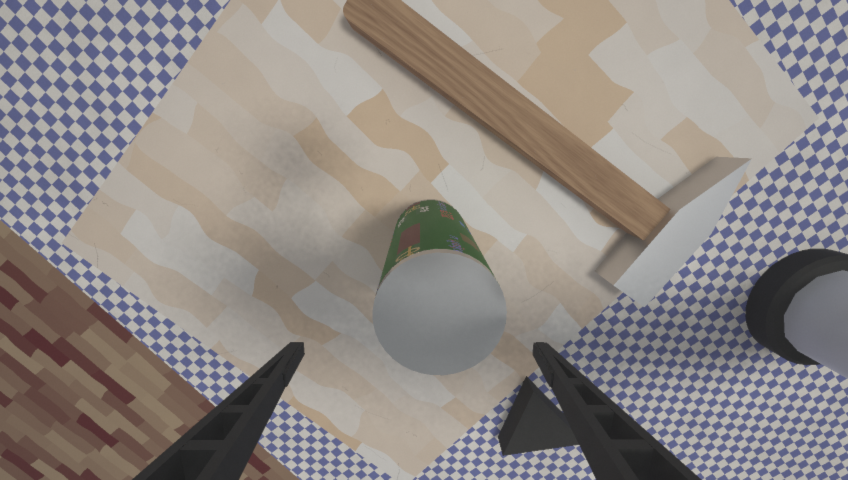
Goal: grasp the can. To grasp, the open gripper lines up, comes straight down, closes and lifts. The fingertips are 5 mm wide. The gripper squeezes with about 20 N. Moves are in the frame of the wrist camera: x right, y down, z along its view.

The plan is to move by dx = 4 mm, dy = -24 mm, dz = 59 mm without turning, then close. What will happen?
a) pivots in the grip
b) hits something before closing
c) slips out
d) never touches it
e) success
e

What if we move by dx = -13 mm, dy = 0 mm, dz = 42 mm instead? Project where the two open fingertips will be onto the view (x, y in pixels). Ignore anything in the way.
[304, 320] and [475, 320]

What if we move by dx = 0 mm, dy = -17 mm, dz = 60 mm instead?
[343, 278] and [497, 279]

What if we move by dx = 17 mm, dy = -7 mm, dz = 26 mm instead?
[367, 312] and [555, 313]
